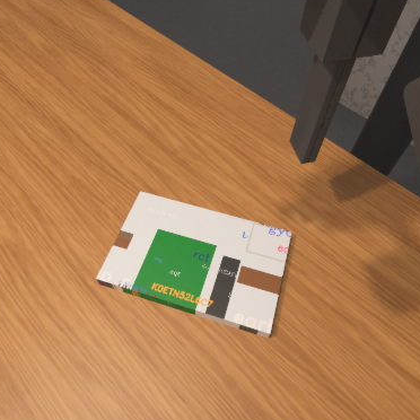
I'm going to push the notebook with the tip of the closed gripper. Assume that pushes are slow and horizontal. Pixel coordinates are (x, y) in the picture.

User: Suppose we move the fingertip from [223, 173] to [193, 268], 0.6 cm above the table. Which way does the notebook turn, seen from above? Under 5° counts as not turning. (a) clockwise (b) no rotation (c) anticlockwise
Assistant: b
